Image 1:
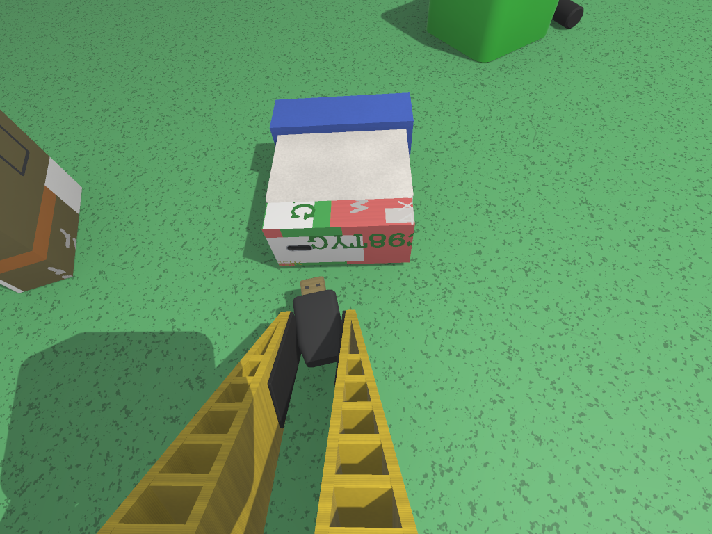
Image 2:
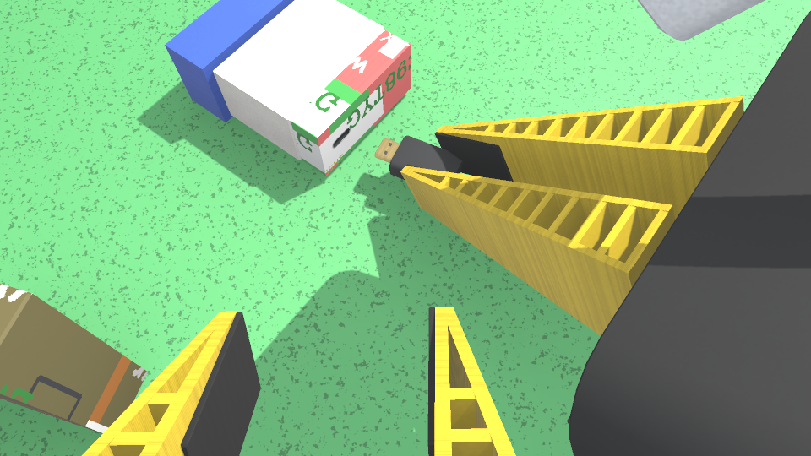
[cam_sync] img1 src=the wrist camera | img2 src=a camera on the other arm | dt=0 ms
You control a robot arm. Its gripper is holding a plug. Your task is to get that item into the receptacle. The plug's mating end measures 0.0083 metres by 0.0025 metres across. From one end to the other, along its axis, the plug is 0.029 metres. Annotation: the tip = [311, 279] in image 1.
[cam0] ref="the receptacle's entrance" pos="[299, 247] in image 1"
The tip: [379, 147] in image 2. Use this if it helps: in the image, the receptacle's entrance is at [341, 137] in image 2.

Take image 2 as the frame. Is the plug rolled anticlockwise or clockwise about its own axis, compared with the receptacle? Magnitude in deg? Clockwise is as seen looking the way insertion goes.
0°

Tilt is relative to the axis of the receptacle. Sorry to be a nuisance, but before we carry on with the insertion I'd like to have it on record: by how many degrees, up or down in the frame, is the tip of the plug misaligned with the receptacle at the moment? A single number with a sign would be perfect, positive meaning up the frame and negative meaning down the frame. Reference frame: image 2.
-11°

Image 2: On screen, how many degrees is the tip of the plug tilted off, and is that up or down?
11°, down

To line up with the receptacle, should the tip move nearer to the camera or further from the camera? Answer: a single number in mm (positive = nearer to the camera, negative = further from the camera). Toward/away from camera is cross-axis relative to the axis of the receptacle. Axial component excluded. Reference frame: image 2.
3

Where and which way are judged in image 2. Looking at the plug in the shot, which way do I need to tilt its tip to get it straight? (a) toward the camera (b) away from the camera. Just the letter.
b

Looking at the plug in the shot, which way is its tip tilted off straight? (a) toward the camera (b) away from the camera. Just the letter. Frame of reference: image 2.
a
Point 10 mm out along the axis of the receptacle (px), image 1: [296, 272]
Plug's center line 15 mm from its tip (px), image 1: [318, 319]
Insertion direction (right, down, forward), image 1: [0.01, -0.86, 0.52]
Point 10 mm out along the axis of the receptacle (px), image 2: [363, 152]
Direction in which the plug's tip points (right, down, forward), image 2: [-0.91, -0.37, 0.20]
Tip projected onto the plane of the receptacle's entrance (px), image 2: [351, 129]
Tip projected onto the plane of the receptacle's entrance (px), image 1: [314, 248]

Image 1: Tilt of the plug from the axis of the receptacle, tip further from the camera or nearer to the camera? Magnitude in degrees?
Further, 2°

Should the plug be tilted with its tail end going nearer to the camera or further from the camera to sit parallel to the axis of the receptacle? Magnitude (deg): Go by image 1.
Further, 2°
